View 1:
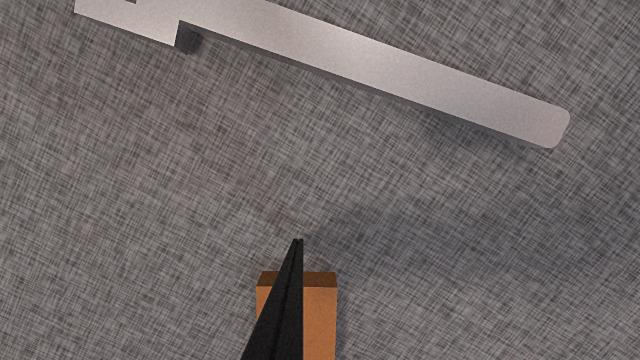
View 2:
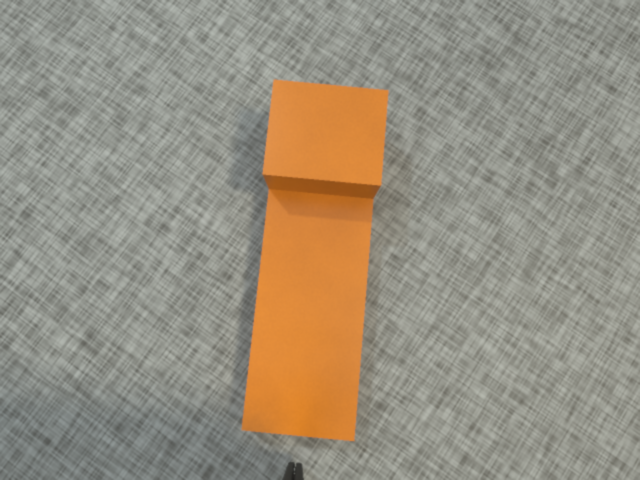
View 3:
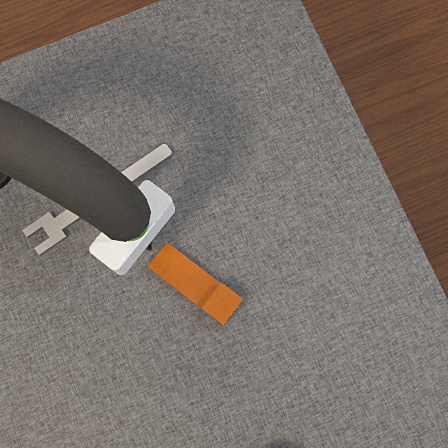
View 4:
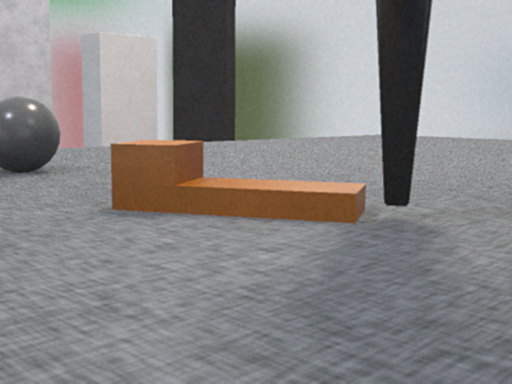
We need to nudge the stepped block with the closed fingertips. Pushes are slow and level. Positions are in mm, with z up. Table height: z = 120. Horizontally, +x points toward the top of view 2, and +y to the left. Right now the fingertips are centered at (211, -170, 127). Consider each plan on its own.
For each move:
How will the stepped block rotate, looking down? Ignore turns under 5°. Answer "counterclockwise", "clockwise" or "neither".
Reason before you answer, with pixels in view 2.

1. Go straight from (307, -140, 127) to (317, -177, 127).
Center of mass: (317, 231)
Path: (229, 252) to (312, 232)
Looking along the push, its line passes 1 mm left of the center of mass.
That leaves almost no lever to turn it.
Answer: neither

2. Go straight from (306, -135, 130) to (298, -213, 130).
Center of mass: (317, 231)
Path: (218, 256) to (392, 272)
Looking along the push, its line passes 15 mm right of the center of mass.
Pushing on the right turns it counterclockwise.
Answer: counterclockwise

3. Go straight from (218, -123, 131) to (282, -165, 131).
Center of mass: (317, 231)
Path: (183, 464) to (285, 309)
Looking along the push, its line passes 7 mm right of the center of mass.
Pushing on the right turns it counterclockwise.
Answer: counterclockwise

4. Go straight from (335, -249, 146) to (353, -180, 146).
Center of mass: (317, 231)
Path: (480, 183) to (319, 141)
Looking along the push, its line passes 36 mm right of the center of mass.
Pushing on the right turns it counterclockwise.
Answer: counterclockwise

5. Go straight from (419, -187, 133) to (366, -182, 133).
Center of mass: (317, 231)
Path: (333, 19) to (322, 126)
Looking along the push, its line passes 2 mm right of the center of mass.
That leaves almost no lever to turn it.
Answer: neither

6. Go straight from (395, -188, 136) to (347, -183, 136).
Center of mass: (317, 231)
Path: (335, 63) to (325, 162)
Looking along the push, its line passes 1 mm left of the center of mass.
That leaves almost no lever to turn it.
Answer: neither

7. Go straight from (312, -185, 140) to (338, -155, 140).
Center of mass: (317, 231)
Path: (330, 240) to (260, 180)
The line of the push goes through the center of mass.
That leaves almost no lever to turn it.
Answer: neither

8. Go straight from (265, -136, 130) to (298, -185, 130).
Center of mass: (317, 231)
Path: (218, 349) to (329, 273)
Looking along the push, its line passes 18 mm right of the center of mass.
Pushing on the right turns it counterclockwise.
Answer: counterclockwise
